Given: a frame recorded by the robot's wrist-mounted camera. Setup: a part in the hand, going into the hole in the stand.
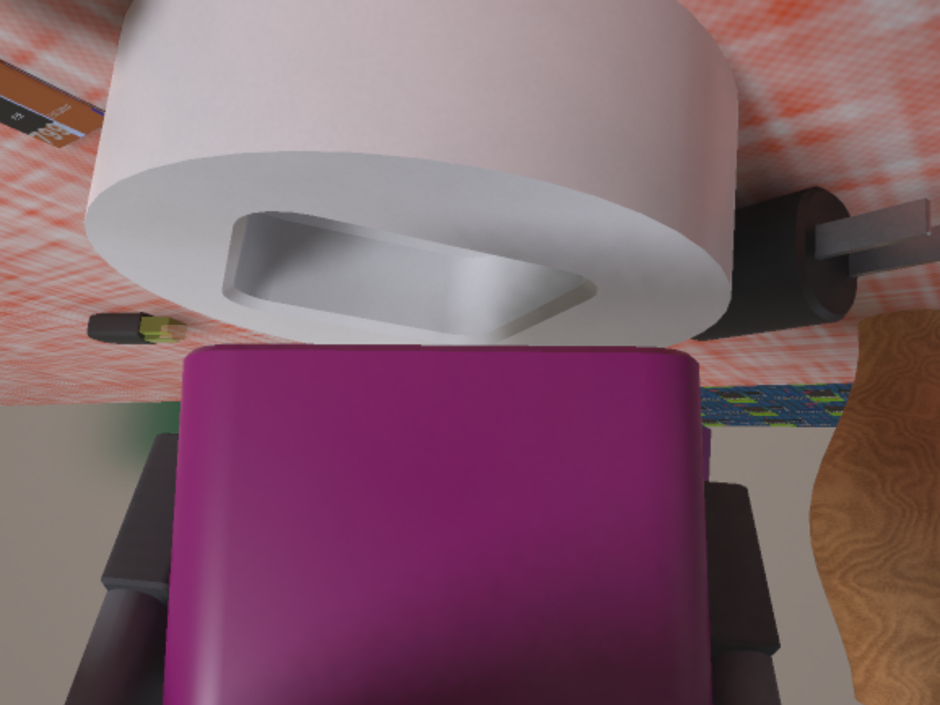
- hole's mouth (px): [391, 295]
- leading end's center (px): [439, 384]
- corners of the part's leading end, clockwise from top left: [171, 342], [710, 346], [598, 409], [284, 406]
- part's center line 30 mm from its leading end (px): [436, 616]
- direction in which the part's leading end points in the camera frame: [0.01, -0.99, 0.14]
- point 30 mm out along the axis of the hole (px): [372, 455]
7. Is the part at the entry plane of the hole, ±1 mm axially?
no
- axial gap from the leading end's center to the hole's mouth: 22 mm
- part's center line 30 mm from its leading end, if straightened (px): [415, 616]
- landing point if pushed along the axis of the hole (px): [455, 228]
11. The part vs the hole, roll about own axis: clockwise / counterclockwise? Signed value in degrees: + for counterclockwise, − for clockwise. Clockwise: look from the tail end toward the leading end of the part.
19
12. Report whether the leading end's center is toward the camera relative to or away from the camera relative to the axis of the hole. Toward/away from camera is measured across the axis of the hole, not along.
toward
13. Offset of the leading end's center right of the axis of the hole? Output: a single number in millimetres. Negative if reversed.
9
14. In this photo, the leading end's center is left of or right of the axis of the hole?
right
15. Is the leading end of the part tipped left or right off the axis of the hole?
left
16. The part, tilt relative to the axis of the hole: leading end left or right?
left
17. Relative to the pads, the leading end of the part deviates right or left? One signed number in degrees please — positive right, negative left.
-4
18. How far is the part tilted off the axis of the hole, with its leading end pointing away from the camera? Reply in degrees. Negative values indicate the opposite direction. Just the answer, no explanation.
-1
